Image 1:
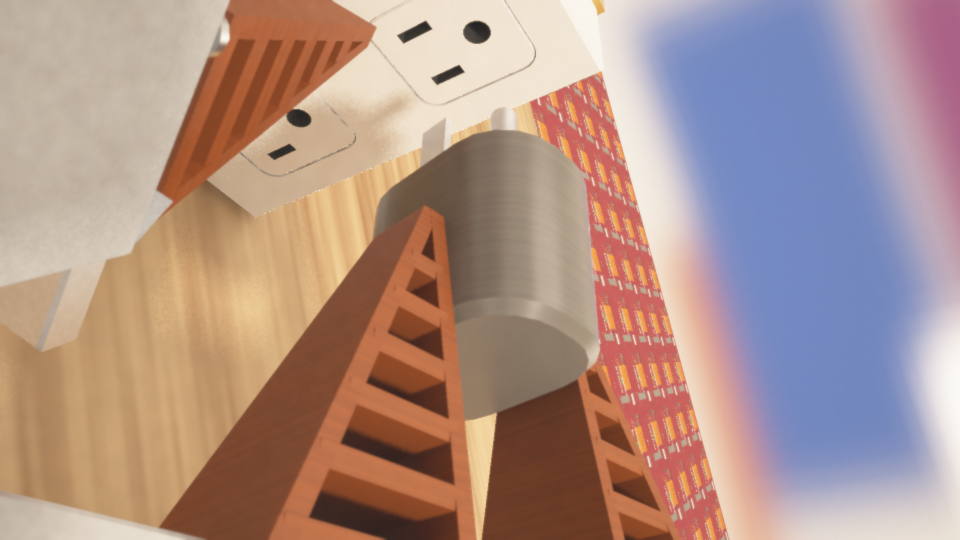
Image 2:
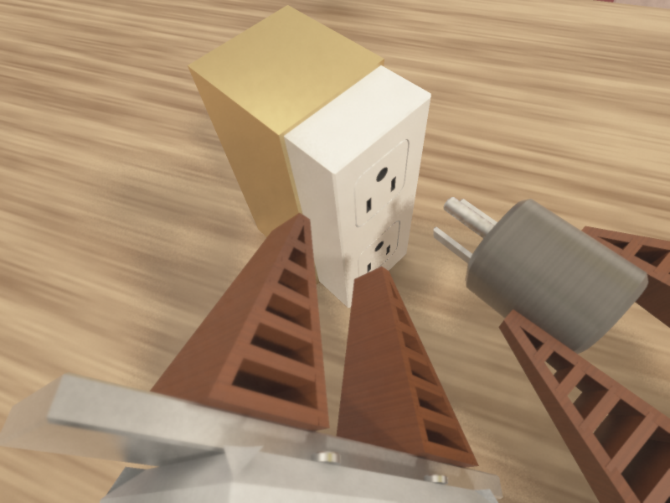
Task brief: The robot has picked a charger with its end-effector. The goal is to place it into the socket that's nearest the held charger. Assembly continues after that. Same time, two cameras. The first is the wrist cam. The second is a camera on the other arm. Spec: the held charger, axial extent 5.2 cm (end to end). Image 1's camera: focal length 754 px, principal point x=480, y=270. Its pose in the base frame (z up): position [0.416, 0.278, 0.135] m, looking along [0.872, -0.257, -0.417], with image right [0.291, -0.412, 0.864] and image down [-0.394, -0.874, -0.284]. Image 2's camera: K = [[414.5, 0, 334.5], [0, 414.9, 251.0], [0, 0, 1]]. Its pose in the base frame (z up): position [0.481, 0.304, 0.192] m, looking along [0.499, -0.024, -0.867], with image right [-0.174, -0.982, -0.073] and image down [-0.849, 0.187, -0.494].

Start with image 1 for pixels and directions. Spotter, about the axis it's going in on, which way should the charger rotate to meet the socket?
Clockwise
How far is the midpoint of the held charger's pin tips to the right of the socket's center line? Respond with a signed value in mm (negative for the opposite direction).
+6
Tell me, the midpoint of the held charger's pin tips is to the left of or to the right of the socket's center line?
right
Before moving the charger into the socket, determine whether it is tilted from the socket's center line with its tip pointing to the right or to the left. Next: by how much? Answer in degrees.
right, 0.6 deg
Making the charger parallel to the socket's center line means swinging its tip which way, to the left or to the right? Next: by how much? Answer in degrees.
left, 0.6 deg
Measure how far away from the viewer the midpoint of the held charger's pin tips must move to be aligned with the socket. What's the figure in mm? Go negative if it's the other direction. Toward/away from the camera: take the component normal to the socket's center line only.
0
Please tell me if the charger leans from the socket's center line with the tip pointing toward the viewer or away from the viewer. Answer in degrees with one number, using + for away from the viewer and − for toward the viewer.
+1.1
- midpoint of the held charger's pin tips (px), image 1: x=480, y=131
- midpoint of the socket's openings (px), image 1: x=452, y=44
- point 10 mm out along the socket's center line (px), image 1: x=450, y=76
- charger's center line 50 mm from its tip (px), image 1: x=473, y=364
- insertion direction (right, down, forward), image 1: [0.01, -0.82, 0.58]
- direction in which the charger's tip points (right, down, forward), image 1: [0.02, -0.80, 0.59]
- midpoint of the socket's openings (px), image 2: x=381, y=185
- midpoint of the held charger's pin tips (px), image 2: x=447, y=210
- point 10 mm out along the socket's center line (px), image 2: x=403, y=201
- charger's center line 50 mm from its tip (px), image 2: x=596, y=318
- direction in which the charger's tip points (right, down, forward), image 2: [-0.68, -0.61, 0.41]
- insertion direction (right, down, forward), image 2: [-0.69, -0.60, 0.40]
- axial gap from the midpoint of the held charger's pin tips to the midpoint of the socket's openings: 25 mm
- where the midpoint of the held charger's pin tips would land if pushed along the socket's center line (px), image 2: x=389, y=170
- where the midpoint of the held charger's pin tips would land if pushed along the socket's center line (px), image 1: x=481, y=47
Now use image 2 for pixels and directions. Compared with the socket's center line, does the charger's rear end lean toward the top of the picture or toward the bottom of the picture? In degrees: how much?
down, 1.0 deg
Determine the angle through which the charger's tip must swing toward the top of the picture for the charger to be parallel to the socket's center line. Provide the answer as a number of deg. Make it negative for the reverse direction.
-1.0
